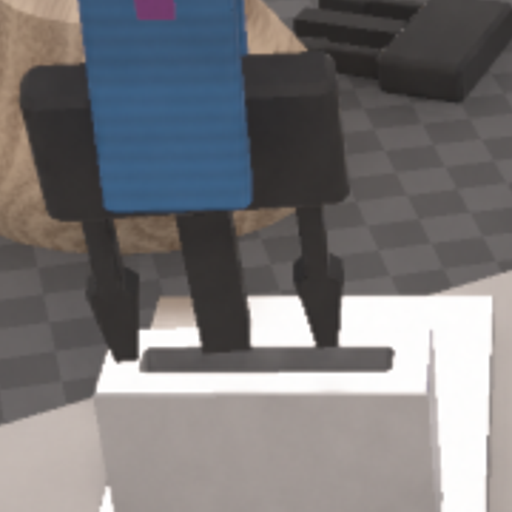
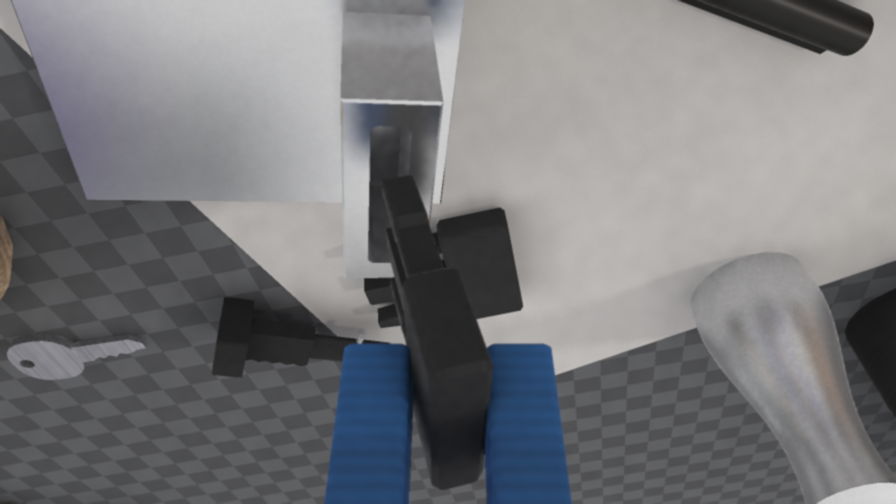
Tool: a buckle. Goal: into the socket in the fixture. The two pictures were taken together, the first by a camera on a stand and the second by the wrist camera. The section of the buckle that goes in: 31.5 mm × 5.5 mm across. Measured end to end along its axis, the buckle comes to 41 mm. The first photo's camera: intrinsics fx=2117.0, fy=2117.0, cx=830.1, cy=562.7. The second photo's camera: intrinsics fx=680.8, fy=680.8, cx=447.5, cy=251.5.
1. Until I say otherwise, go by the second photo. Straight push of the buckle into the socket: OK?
No. Tilt the buckle's rear end 9° to the left, pivoting on its leading end. Twist it 6° clockwise, as seen from its rear end. Move the buckle 2 mm to the left and 5 mm toward the viewer. Then guide it straight in.

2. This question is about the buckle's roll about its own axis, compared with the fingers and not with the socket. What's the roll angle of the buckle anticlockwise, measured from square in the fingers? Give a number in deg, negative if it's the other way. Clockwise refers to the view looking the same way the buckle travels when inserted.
0
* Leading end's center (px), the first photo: (227, 341)
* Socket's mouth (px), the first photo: (268, 359)
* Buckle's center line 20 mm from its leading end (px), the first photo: (205, 217)
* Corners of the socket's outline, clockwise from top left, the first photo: (143, 346), (395, 345), (393, 372), (136, 374)
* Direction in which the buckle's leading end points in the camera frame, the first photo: [-0.07, 0.68, 0.73]
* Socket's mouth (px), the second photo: (387, 201)
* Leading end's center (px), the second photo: (401, 235)
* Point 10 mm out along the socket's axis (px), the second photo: (389, 240)
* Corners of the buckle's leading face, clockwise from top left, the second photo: (380, 180), (413, 174), (417, 282), (390, 287)
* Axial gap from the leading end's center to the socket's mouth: 4 mm
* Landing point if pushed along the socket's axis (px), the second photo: (400, 219)
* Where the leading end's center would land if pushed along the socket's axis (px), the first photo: (231, 369)

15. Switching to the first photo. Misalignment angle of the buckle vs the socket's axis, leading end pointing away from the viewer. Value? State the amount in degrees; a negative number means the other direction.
9
